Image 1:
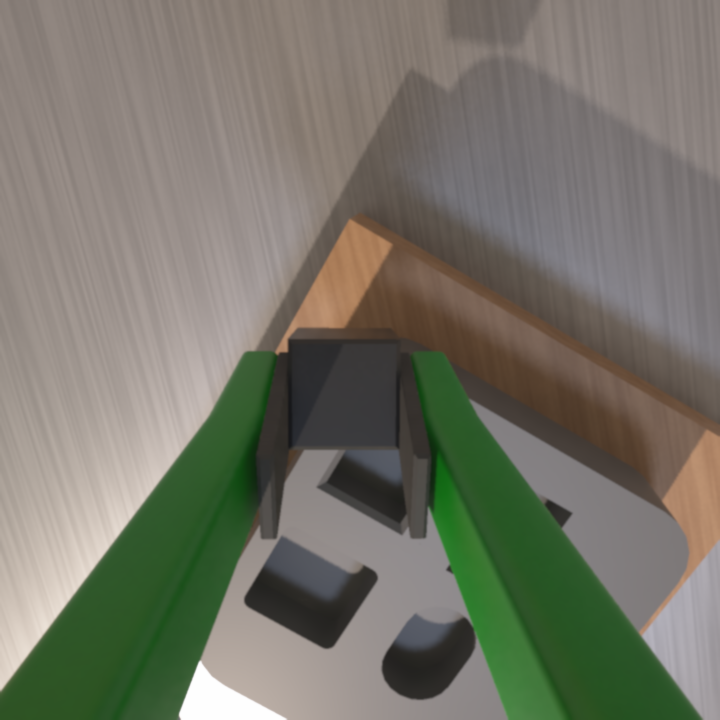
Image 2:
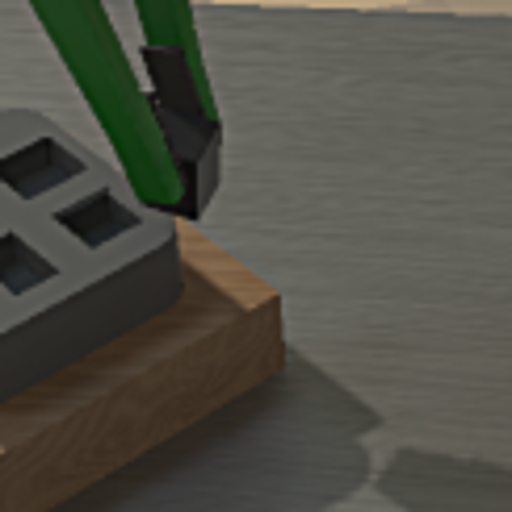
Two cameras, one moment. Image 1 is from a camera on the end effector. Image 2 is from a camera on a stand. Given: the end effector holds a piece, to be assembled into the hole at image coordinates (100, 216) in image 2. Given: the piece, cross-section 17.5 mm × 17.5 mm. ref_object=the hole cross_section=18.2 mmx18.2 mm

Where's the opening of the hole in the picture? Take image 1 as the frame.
[384, 472]

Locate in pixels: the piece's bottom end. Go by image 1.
[344, 373]

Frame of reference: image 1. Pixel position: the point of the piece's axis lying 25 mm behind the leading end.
[344, 395]

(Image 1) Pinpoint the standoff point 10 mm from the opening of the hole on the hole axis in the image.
[381, 492]

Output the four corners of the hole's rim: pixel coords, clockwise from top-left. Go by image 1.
[368, 414], [445, 458], [399, 527], [325, 485]

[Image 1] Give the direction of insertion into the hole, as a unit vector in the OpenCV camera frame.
[0.07, -0.25, 0.97]

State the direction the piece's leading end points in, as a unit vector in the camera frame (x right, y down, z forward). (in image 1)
[-0.03, -0.12, 0.99]

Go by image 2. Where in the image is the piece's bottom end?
[181, 195]

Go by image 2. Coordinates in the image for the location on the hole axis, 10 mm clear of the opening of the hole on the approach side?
[96, 189]

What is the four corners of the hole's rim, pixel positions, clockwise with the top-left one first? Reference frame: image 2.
[56, 216], [107, 189], [144, 217], [92, 245]

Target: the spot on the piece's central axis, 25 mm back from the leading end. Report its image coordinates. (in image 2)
[180, 133]

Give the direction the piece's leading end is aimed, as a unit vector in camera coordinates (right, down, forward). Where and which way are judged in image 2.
[0.02, 0.77, 0.64]

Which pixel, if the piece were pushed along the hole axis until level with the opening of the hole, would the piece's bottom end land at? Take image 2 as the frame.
[183, 215]

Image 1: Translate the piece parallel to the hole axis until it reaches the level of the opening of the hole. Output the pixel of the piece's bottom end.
[348, 363]

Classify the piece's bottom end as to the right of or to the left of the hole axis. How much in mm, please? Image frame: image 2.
right, 24 mm

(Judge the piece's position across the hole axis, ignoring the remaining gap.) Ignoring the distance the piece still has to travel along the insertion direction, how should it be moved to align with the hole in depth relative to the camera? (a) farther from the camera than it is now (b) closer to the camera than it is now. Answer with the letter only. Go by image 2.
a

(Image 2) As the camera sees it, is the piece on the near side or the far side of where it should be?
the near side

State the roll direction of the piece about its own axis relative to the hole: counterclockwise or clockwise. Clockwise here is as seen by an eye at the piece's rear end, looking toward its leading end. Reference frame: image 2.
counterclockwise

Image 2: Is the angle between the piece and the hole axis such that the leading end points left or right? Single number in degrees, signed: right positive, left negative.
-3.9

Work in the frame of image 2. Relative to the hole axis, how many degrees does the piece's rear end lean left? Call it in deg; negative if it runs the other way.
-3.9

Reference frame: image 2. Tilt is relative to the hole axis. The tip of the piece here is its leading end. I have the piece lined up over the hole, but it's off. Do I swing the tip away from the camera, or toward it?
Toward the camera.

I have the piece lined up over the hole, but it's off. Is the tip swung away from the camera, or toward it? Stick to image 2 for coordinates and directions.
Away from the camera.
